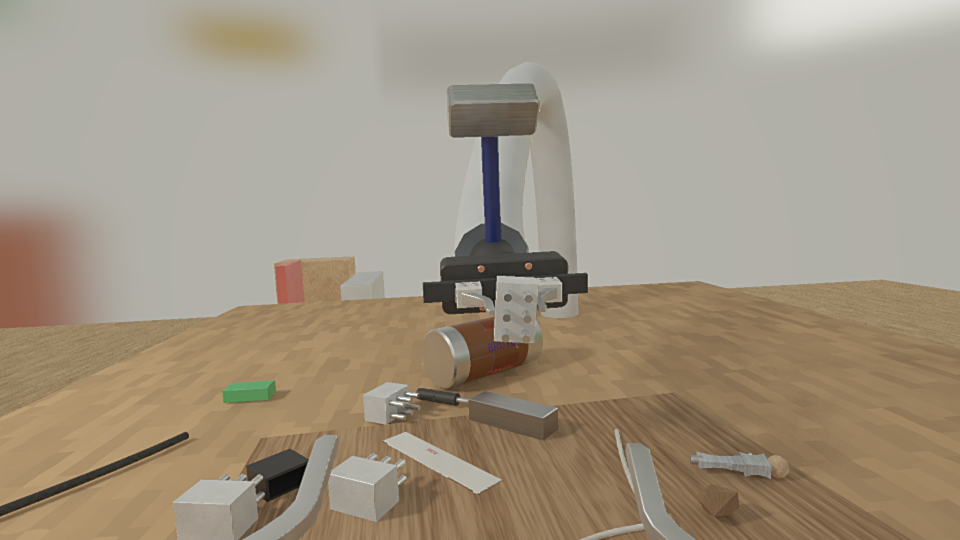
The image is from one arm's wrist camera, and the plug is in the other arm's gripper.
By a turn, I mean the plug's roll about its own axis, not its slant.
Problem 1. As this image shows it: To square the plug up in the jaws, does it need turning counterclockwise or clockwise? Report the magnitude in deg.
Counterclockwise, 6°

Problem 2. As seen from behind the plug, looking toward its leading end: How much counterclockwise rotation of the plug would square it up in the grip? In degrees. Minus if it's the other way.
-6

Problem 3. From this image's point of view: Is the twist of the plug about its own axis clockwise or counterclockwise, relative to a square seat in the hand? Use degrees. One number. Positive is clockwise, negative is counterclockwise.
+6

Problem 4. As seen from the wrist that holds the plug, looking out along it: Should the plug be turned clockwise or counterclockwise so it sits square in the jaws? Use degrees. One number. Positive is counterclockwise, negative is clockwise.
-6
